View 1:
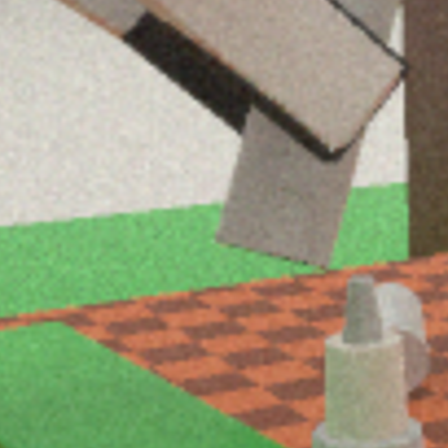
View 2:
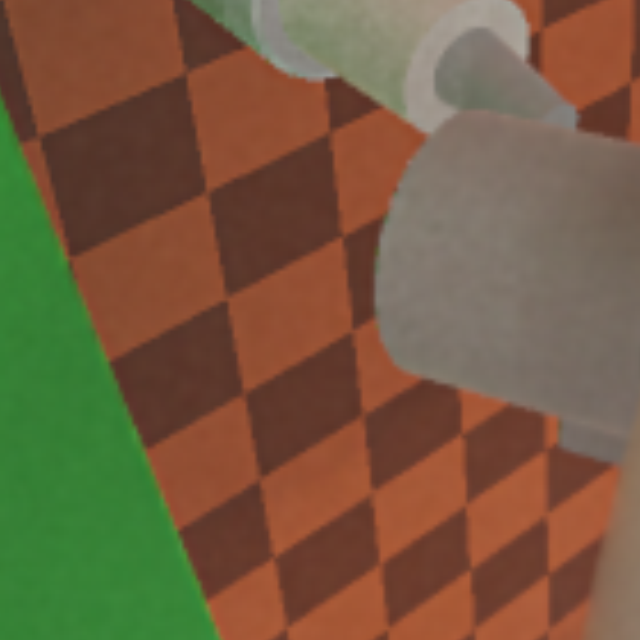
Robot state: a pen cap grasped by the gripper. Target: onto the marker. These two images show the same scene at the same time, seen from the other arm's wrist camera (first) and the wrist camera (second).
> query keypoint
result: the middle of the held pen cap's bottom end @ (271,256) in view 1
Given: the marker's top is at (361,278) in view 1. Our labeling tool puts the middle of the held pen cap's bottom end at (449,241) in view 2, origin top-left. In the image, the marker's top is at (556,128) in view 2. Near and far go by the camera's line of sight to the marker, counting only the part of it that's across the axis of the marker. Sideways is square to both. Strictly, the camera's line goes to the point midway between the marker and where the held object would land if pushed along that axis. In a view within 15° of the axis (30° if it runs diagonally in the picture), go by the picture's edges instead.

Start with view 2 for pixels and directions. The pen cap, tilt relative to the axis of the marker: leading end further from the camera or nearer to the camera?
Nearer
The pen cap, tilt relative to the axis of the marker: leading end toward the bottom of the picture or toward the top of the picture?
Down
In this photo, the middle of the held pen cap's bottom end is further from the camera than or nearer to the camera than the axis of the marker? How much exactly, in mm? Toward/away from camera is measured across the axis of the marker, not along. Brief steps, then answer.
View 2: leading end at (449,241), marker at (556,128)
View 1: leading end at (271,256), marker at (361,278)
Let g be the gap along the axis, d the offset away from view 2's camera, and s the offset downward in view 2
s ≈ 11.2 mm
In view 2 it looks -1.6 mm out along the axis: 0.8 g + 0.59 d - 0.03 s = -1.6
In view 1 it looks -14.2 mm across the axis (right is positive): 0.87 d - 0.49 s = -14.2
Solving: g = 5.8 mm, d = -10.0 mm
=> 10.0 mm nearer
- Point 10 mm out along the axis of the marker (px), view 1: (358,221)
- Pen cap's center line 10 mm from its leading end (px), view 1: (287,197)
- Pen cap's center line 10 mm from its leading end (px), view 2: (577,274)
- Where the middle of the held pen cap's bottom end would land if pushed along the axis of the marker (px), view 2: (398,200)
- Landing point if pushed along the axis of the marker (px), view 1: (273,289)
